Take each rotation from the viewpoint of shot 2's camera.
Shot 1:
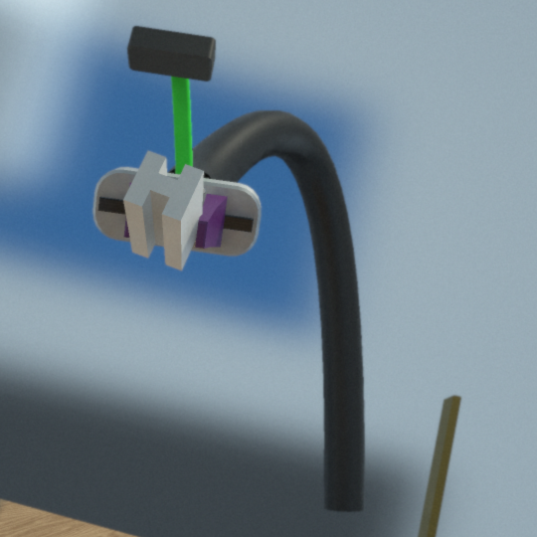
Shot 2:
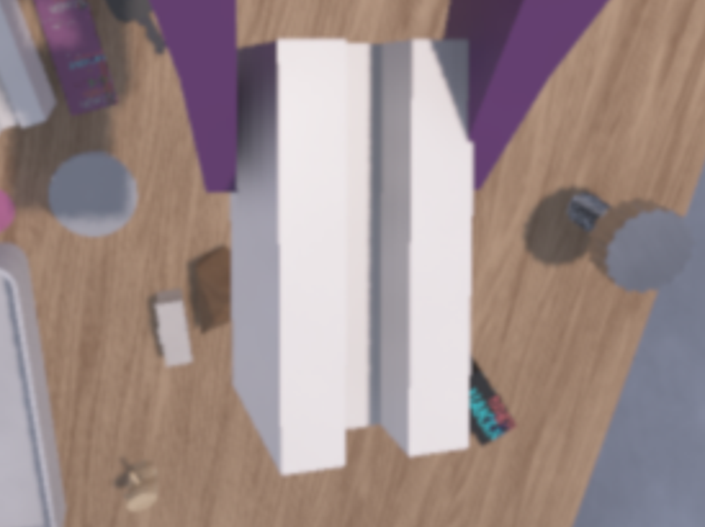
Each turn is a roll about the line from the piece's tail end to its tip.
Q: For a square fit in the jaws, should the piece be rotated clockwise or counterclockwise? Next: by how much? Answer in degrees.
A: 13 deg clockwise

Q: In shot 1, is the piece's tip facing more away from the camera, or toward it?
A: Toward
